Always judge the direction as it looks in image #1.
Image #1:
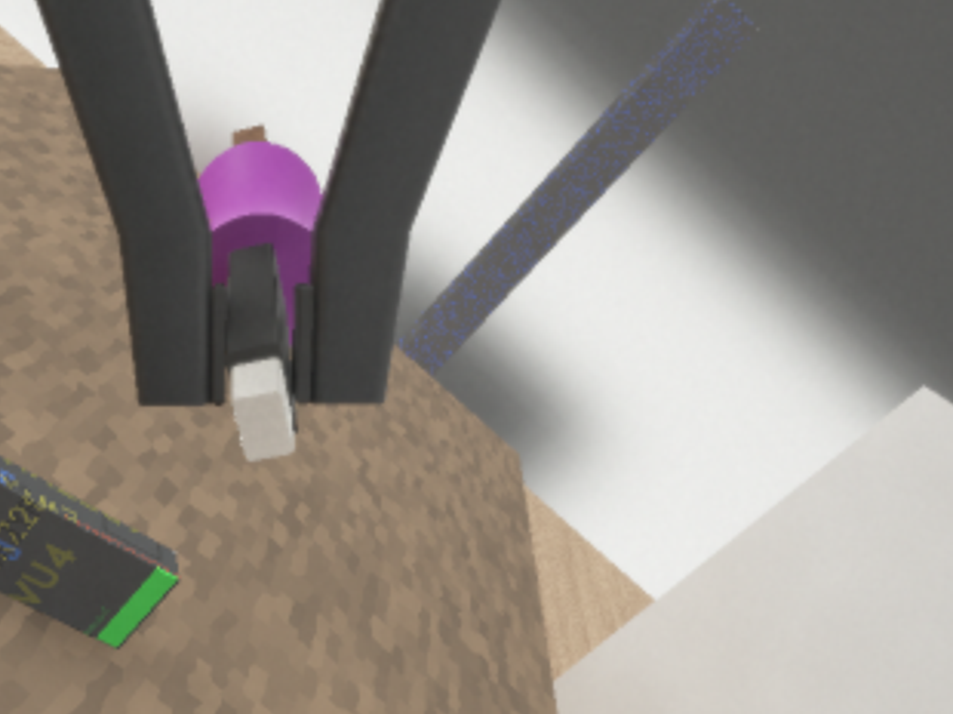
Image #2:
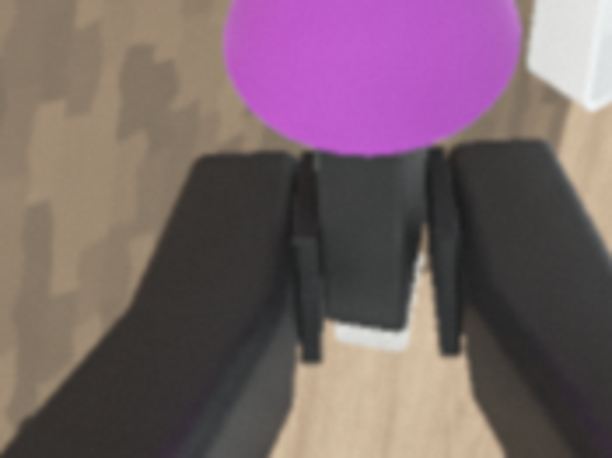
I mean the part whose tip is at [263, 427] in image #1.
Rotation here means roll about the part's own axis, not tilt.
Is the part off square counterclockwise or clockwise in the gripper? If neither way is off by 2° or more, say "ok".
counterclockwise
